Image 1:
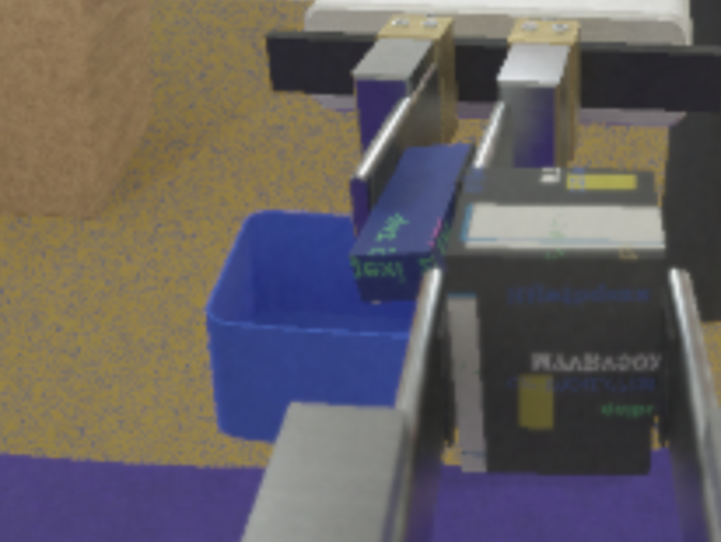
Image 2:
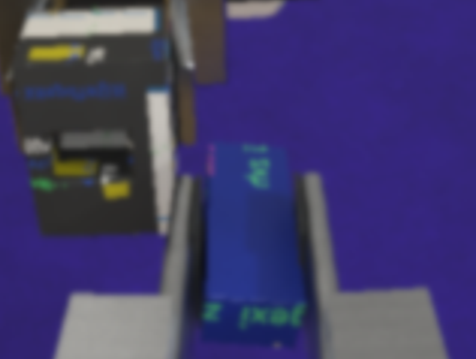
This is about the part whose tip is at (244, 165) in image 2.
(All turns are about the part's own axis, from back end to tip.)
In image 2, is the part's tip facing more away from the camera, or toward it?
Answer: away
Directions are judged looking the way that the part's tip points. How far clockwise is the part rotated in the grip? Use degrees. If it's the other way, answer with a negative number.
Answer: 8
